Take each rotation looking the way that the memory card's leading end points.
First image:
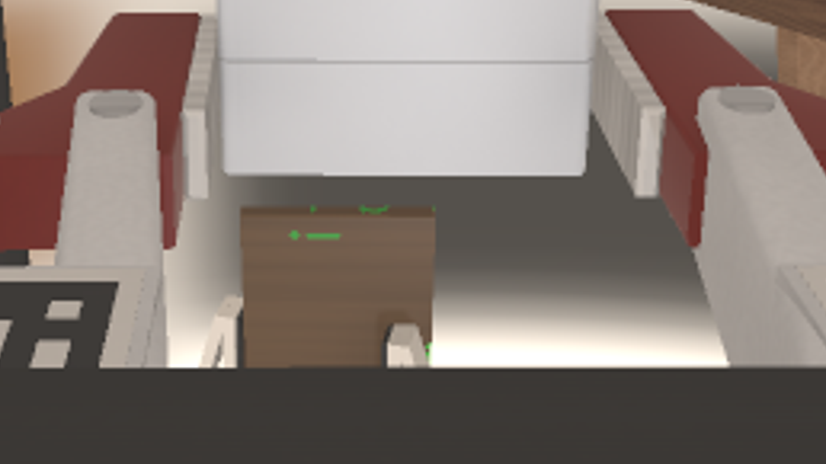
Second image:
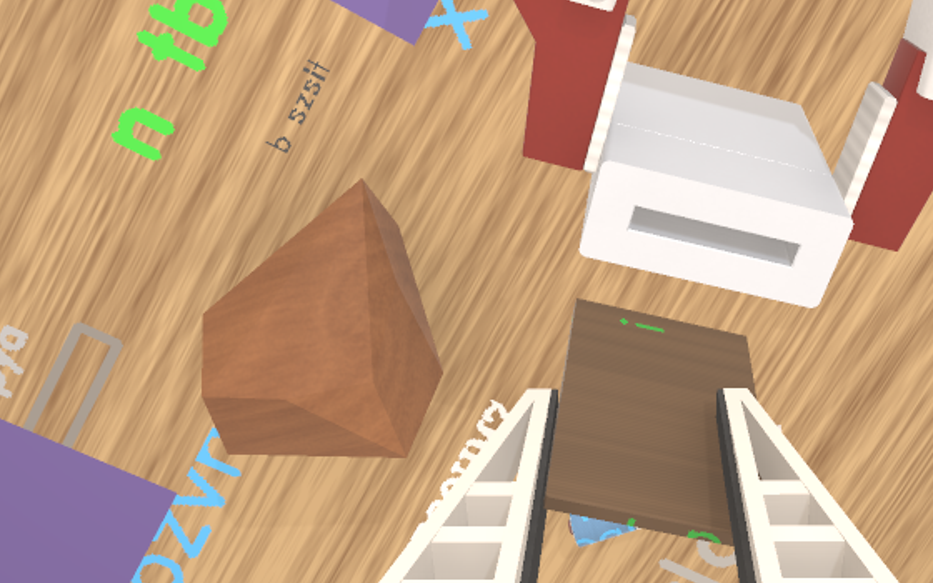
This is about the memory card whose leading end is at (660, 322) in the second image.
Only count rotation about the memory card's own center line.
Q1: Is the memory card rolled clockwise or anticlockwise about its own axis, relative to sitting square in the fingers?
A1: Clockwise
